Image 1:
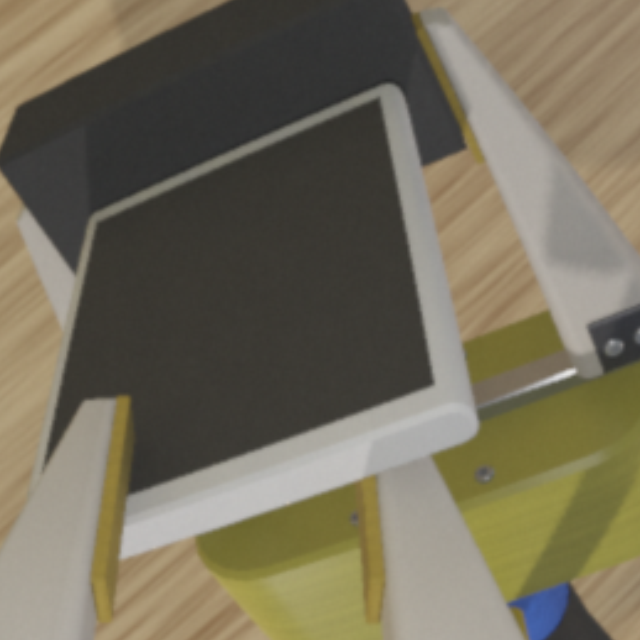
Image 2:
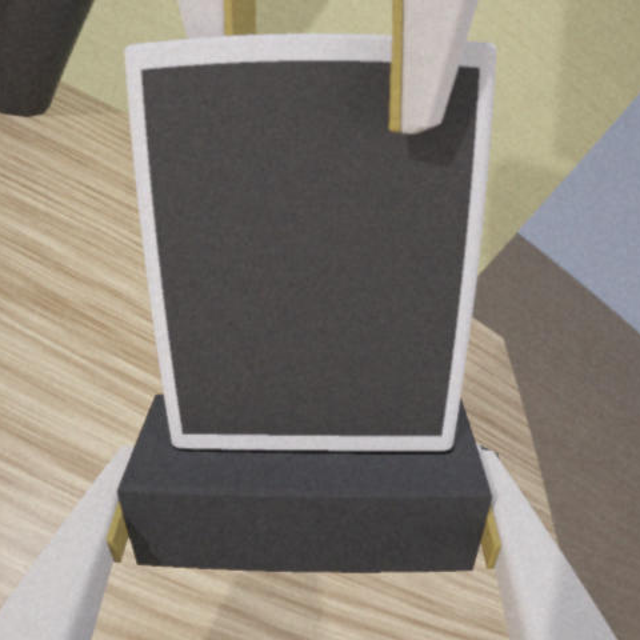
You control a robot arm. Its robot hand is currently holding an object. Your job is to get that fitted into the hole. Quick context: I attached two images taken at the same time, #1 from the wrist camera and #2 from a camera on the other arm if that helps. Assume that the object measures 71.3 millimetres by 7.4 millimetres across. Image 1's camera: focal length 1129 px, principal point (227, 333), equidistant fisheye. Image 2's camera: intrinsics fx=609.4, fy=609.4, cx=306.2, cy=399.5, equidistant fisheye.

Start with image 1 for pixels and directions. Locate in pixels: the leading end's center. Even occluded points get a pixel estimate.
(241, 162)
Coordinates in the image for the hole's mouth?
(243, 161)
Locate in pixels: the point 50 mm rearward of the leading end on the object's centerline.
(236, 308)
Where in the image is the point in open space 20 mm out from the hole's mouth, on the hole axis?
(241, 212)
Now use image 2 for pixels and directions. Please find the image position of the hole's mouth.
(313, 443)
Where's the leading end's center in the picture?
(311, 443)
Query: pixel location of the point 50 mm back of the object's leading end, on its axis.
(311, 253)
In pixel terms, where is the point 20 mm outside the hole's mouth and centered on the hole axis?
(313, 376)
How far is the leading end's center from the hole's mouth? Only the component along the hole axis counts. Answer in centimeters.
0.0 cm
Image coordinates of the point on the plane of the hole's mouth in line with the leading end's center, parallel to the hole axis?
(311, 443)
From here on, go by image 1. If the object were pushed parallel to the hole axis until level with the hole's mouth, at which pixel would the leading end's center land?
(241, 162)
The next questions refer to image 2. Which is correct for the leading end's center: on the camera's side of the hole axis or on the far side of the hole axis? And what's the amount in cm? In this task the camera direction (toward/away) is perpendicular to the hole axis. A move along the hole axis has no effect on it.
0.0 cm
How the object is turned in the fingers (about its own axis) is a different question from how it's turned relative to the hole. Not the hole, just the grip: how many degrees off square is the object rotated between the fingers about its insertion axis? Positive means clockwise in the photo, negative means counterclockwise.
-26.2°
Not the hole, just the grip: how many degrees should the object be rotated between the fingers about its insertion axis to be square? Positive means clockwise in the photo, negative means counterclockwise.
26.2°
